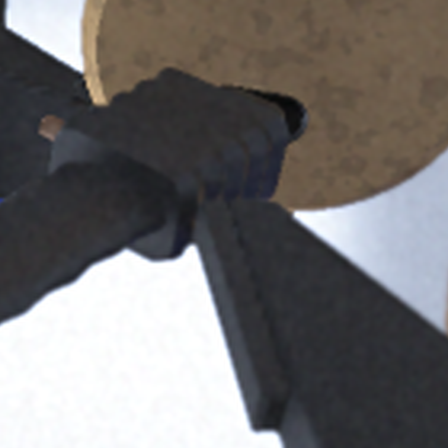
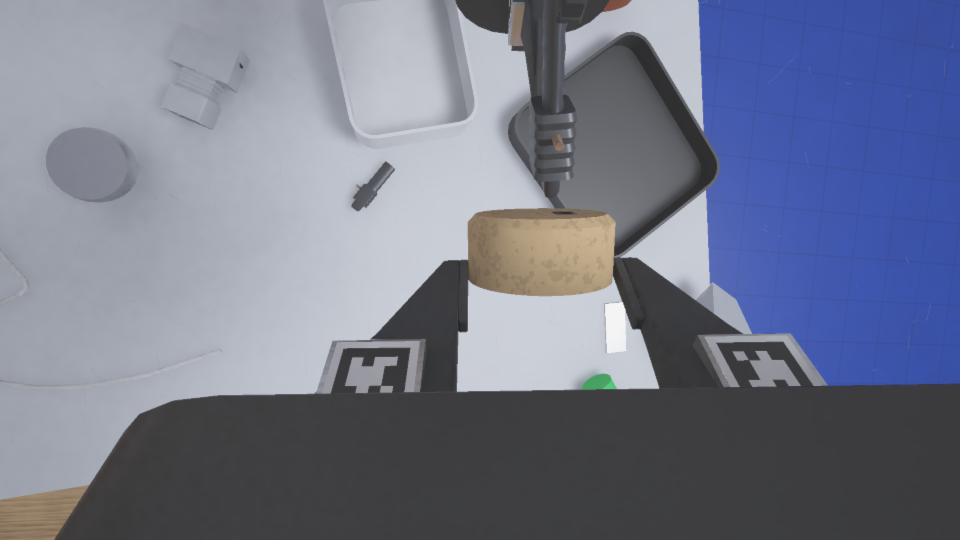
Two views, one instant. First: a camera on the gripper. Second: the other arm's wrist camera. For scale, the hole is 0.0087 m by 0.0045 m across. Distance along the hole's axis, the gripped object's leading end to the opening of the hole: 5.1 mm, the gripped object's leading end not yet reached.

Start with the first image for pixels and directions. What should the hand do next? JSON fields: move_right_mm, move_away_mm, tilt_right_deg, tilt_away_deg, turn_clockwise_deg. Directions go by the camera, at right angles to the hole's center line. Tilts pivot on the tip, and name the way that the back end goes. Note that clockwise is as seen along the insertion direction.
{"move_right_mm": 0.0, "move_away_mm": 3.6, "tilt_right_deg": 27, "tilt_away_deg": 4, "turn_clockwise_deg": 0}

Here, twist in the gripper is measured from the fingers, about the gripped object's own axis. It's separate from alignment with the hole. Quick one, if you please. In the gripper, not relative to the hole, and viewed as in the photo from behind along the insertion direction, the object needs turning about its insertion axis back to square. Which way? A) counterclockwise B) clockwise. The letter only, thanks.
A

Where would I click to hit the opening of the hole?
(252, 115)

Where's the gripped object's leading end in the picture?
(253, 110)

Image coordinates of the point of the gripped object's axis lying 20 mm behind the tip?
(115, 193)

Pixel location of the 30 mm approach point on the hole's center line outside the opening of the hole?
(209, 321)

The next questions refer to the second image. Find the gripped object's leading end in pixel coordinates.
(549, 191)

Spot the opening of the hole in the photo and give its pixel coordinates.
(564, 212)

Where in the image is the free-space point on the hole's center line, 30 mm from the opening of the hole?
(567, 79)

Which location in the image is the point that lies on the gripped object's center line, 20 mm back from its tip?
(552, 107)

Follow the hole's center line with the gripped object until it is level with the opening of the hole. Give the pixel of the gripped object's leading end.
(549, 213)

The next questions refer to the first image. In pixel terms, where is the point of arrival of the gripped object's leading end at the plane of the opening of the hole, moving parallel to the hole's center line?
(259, 81)
